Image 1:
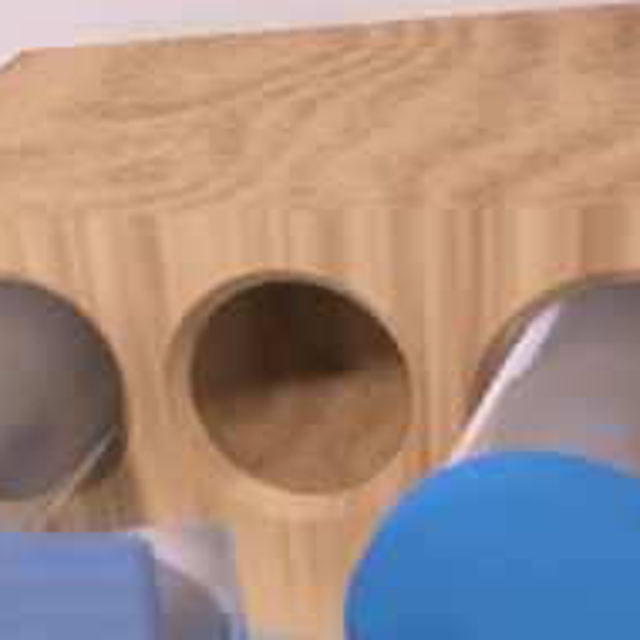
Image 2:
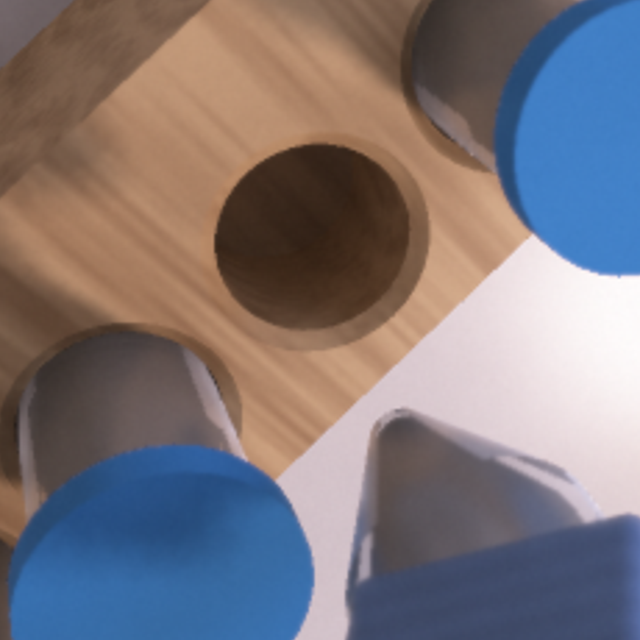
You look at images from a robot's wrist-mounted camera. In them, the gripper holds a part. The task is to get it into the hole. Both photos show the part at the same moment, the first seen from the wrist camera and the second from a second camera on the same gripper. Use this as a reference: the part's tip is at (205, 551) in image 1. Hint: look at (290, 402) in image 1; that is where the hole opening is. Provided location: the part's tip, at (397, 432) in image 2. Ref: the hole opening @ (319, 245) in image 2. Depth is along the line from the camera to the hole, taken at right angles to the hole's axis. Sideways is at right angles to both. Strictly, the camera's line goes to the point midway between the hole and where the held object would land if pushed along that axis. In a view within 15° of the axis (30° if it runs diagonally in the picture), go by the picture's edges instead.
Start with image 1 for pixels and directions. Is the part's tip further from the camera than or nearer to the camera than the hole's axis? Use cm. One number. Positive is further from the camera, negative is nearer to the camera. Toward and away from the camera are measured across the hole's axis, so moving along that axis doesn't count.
-0.74

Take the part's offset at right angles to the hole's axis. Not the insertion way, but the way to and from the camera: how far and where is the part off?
7.4 mm too close to the camera

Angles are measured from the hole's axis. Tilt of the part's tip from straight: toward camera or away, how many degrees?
Away, 6.9°

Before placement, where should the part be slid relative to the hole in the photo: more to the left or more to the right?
It should be slid more to the left.

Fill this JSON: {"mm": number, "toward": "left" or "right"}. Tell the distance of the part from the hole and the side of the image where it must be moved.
{"mm": 1.5, "toward": "left"}

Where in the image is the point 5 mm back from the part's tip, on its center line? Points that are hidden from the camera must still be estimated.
(184, 578)

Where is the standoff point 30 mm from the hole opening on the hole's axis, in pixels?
(174, 565)

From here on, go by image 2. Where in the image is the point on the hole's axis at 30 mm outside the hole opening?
(392, 345)

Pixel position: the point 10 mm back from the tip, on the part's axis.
(432, 492)

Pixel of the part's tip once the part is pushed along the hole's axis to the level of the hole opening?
(313, 303)

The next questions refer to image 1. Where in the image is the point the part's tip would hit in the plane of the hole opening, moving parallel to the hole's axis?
(340, 357)

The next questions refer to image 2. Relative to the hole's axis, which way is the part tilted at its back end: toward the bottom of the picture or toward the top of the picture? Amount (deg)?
6.8° down

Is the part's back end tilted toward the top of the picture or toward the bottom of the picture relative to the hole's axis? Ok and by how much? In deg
6.8° down

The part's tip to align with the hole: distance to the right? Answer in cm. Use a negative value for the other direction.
0.13

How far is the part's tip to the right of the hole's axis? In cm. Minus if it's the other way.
-0.13
